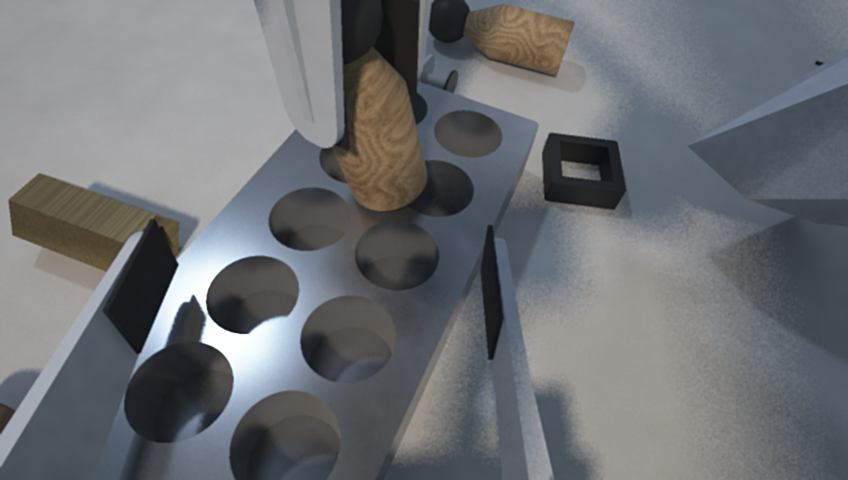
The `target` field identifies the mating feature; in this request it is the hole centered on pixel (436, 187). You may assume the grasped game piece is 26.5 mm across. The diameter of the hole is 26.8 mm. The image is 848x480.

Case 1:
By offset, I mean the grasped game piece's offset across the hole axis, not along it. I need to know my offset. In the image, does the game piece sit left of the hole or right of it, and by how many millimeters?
Left of it, 16.5 mm
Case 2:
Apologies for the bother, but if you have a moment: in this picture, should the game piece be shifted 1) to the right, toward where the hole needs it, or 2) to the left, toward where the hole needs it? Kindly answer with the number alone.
1
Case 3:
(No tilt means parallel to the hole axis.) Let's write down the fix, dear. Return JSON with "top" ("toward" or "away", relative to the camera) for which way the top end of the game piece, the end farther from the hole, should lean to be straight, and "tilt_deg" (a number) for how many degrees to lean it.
{"top": "away", "tilt_deg": 3.5}
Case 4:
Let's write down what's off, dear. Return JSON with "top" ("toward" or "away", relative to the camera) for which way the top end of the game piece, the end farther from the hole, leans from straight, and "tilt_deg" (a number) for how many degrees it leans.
{"top": "toward", "tilt_deg": 3.5}
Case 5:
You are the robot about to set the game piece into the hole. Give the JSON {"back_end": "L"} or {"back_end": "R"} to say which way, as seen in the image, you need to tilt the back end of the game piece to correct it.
{"back_end": "R"}
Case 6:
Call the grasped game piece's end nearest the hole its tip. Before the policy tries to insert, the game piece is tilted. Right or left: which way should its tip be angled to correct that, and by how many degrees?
Left, 13.3 degrees
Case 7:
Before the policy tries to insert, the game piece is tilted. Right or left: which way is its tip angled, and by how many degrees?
Right, 13.3 degrees
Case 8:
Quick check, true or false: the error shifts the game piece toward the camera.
True
